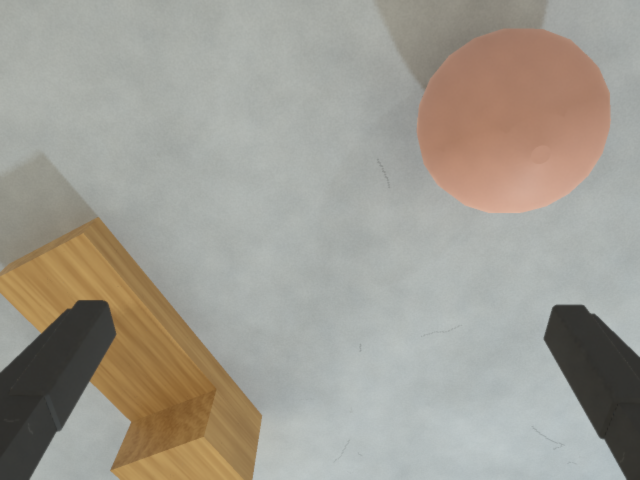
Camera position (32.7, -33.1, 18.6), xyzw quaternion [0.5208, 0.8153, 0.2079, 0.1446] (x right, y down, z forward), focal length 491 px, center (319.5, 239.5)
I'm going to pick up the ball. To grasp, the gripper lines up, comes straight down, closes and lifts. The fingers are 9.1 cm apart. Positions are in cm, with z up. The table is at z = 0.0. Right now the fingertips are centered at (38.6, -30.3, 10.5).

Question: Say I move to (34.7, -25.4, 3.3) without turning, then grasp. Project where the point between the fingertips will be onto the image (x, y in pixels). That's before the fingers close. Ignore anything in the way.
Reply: (521, 142)

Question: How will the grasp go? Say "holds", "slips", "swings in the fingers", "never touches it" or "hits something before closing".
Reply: holds

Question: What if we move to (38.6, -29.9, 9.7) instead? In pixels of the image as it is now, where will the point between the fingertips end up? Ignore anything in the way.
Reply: (348, 305)

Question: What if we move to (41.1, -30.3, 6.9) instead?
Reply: (293, 303)

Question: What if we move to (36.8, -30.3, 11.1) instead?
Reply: (370, 270)

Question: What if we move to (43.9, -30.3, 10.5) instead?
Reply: (242, 465)

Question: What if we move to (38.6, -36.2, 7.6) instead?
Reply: (105, 160)

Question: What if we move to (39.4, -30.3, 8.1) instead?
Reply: (318, 282)

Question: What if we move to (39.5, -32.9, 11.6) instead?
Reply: (184, 343)
